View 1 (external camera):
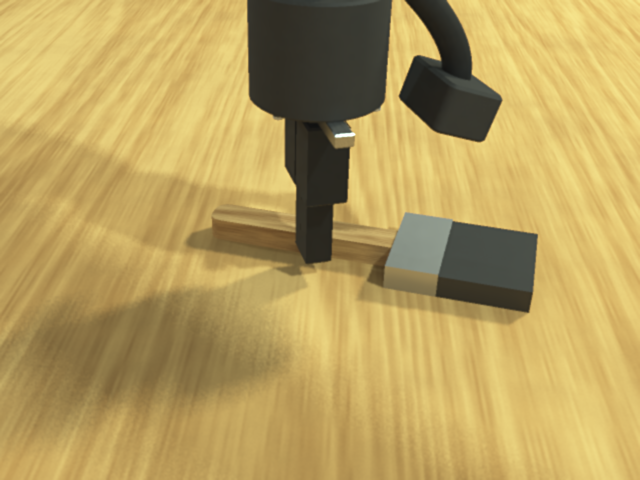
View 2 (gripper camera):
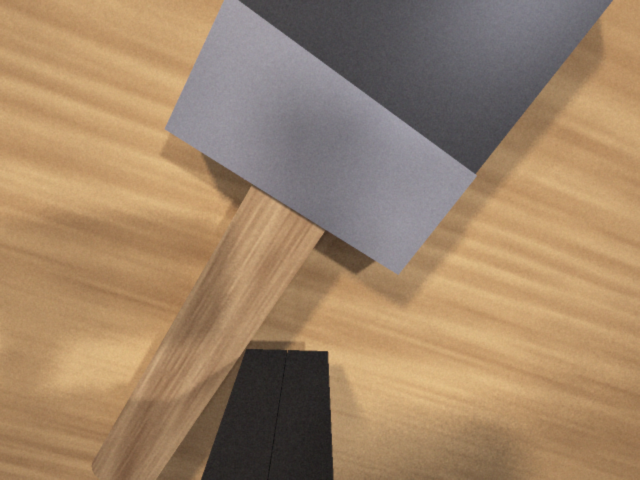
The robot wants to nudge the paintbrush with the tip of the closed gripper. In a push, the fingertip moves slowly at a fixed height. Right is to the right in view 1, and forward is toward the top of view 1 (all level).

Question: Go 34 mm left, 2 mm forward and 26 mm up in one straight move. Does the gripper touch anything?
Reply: No.
